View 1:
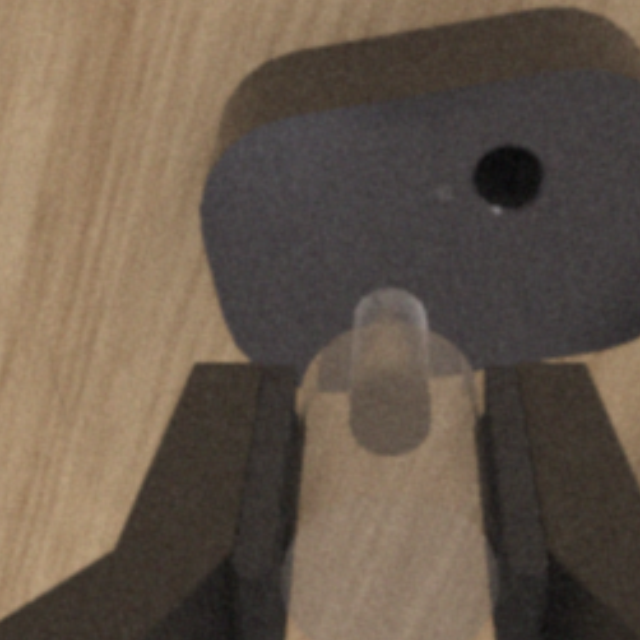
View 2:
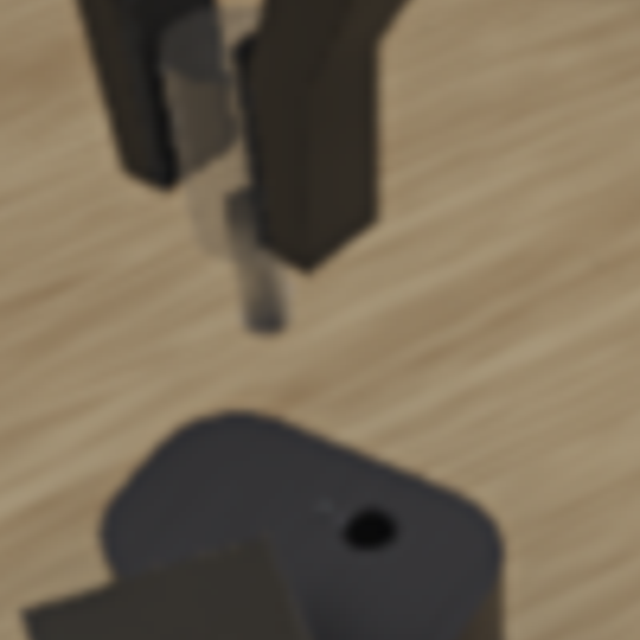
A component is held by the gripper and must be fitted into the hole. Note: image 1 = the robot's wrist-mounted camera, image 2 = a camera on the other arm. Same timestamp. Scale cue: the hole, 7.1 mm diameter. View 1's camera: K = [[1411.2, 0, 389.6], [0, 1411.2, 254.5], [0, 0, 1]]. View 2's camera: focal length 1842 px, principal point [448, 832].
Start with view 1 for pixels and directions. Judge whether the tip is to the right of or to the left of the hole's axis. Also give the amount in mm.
Left, 12.7 mm

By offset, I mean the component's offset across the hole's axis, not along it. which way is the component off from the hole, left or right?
left

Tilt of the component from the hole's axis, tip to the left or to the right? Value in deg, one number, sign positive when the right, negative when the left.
1

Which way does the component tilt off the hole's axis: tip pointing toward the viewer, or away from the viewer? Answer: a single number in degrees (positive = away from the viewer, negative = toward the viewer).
2

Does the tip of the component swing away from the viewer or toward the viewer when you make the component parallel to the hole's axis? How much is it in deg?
Toward, 2°
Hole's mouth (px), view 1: [508, 179]
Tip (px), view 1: [390, 319]
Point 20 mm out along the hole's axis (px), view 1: [529, 270]
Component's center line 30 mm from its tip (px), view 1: [390, 530]
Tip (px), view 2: [267, 320]
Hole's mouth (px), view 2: [369, 528]
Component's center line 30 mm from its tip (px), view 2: [235, 92]
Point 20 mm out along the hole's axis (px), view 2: [356, 416]
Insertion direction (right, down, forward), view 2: [0.04, 0.53, 0.85]
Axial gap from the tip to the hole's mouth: 28.1 mm
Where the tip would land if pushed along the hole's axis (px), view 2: [294, 483]
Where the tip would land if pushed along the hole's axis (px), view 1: [385, 184]

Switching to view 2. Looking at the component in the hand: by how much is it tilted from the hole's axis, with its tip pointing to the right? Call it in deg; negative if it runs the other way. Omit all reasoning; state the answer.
-1

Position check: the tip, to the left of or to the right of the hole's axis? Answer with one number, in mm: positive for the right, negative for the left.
-8.8

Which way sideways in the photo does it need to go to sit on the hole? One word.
right
